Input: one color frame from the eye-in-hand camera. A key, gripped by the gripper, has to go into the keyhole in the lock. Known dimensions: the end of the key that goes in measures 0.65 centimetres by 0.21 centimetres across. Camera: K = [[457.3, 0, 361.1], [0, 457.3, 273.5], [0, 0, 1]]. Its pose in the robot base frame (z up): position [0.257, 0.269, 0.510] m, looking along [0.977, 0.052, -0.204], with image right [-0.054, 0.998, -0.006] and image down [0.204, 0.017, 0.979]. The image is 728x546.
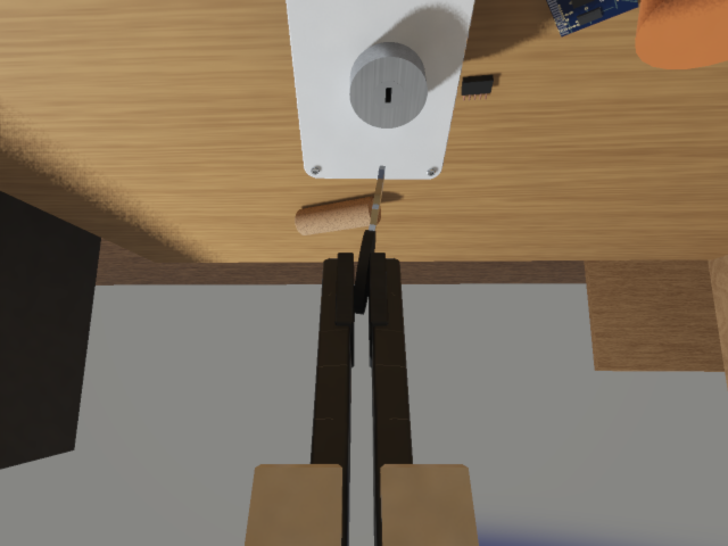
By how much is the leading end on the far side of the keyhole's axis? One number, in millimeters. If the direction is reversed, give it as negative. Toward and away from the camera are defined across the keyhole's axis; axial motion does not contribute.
-1
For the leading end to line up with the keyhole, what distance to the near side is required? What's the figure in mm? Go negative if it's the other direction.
-1
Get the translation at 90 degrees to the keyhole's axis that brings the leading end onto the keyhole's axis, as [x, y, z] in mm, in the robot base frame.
[0.1, 3.6, 0.1]
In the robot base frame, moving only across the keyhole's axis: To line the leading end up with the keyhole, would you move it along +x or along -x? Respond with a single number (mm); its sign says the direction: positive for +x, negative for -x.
0
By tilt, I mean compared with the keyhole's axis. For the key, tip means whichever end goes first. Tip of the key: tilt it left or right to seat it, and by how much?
Left by 11°
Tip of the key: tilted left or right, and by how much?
Right by 11°
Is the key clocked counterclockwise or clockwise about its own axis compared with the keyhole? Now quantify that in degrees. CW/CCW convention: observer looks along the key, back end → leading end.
1 degree counterclockwise
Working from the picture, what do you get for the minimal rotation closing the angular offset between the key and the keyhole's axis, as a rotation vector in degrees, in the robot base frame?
[-7, -18, -4]
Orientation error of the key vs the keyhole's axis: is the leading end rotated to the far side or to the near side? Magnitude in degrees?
16 degrees to the near side
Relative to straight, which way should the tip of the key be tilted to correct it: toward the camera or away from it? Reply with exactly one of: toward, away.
away
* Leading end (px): (382, 167)
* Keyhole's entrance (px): (388, 95)
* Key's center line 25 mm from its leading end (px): (371, 231)
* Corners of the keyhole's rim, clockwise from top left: (385, 87), (392, 87), (390, 102), (385, 102)
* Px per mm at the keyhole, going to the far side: 2.2
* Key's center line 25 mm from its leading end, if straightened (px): (385, 219)
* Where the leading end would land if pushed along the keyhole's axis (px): (379, 94)
